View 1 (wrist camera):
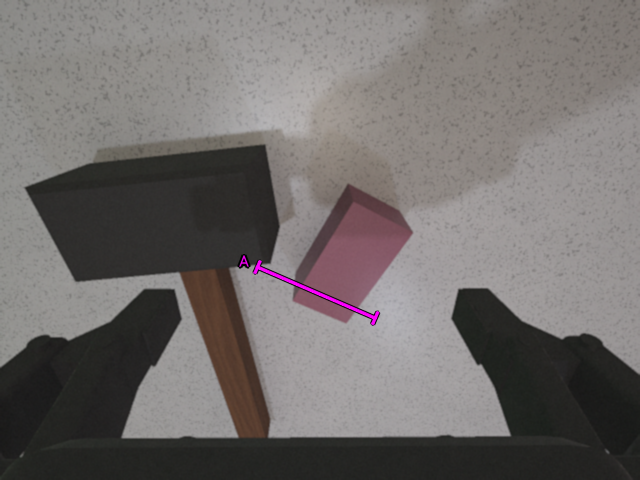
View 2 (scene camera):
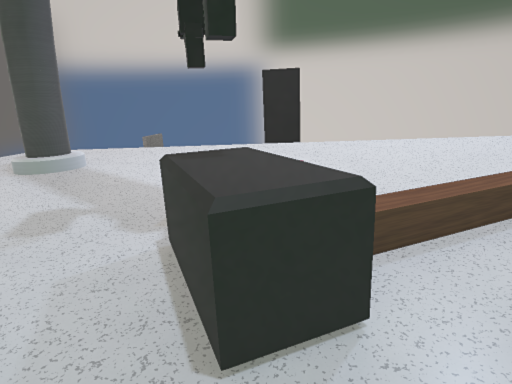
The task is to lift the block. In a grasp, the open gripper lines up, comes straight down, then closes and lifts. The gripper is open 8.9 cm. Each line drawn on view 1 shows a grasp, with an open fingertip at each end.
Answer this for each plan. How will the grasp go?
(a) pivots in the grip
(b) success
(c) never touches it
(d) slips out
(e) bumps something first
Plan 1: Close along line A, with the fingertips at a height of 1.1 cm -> b
